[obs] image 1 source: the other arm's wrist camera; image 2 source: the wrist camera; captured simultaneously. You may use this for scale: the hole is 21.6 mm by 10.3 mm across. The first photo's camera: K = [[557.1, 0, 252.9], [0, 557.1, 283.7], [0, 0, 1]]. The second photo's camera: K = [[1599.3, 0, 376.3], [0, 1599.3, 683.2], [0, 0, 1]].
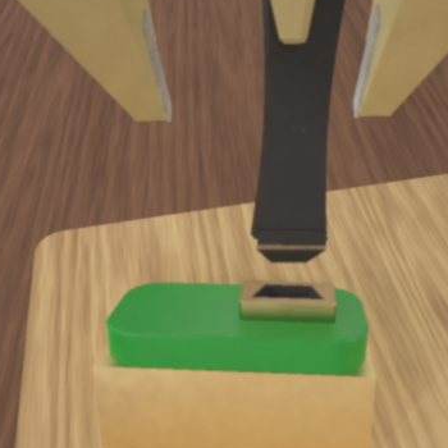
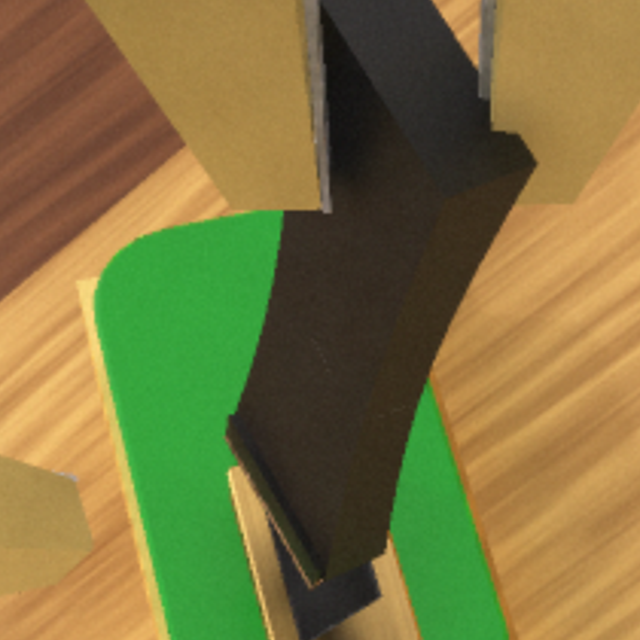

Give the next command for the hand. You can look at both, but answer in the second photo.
Tilt the grasped workpiece's back end 7° to the left, pivoting on its tip. Turn it 14° clockwise, as seen from its back end. Move the grasped workpiece 0.0026 m to the right. Then push it straight in.
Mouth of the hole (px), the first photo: [287, 291]
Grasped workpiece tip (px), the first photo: [286, 260]
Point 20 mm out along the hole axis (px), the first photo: [289, 230]
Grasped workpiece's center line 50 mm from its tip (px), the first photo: [297, 87]
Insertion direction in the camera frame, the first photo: [0.00, 0.93, 0.38]
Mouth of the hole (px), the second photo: [323, 553]
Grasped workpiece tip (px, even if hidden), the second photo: [300, 514]
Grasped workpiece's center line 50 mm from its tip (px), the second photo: [363, 269]
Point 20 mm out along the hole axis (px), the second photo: [323, 479]
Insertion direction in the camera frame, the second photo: [-0.04, 0.34, 0.94]
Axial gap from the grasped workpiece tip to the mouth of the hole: 0.0112 m
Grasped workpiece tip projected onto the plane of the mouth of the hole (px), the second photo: [301, 554]
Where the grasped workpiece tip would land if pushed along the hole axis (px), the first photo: [286, 294]

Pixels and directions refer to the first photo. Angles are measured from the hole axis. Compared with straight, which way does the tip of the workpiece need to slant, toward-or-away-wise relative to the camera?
Away from the camera

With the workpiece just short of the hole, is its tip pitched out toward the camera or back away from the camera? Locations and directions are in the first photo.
Out toward the camera
